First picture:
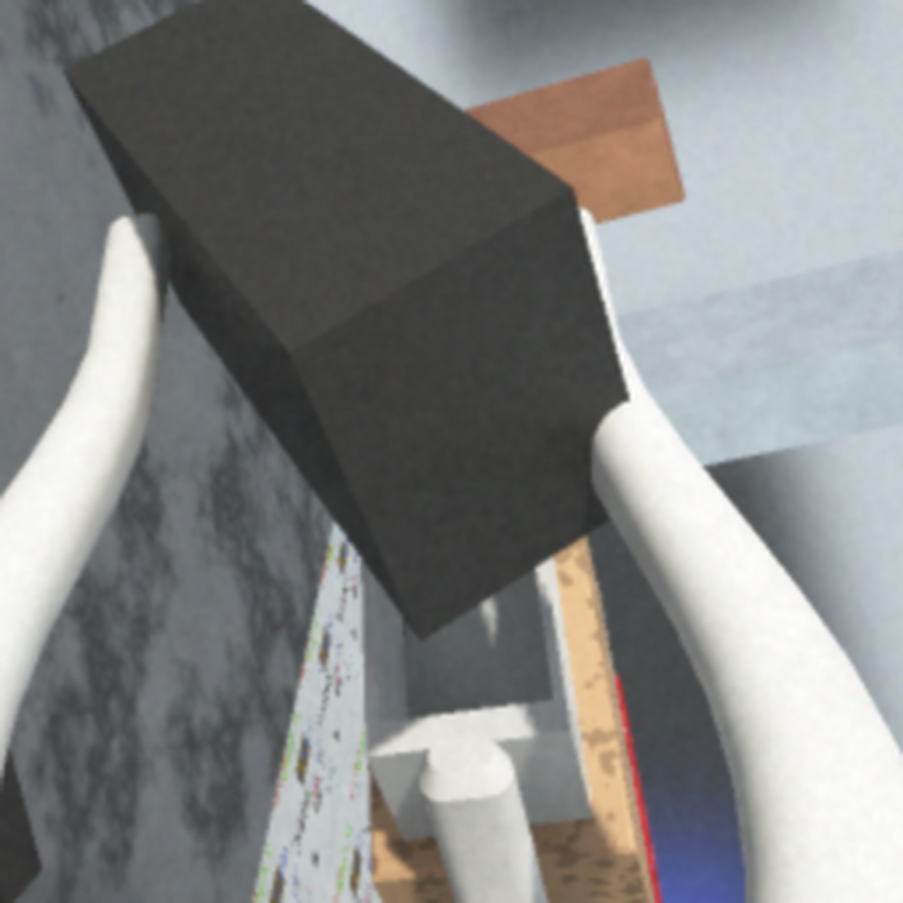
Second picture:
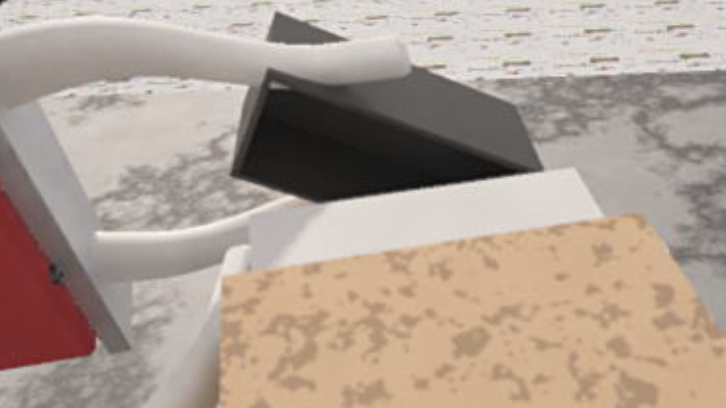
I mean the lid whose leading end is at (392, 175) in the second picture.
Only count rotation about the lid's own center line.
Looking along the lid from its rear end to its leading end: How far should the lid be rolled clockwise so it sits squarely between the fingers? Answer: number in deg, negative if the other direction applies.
26
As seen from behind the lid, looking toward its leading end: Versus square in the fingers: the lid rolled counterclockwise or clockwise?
Counterclockwise
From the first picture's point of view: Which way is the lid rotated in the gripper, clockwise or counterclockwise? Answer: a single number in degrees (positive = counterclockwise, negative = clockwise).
26
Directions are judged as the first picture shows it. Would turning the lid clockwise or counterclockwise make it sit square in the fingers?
Clockwise
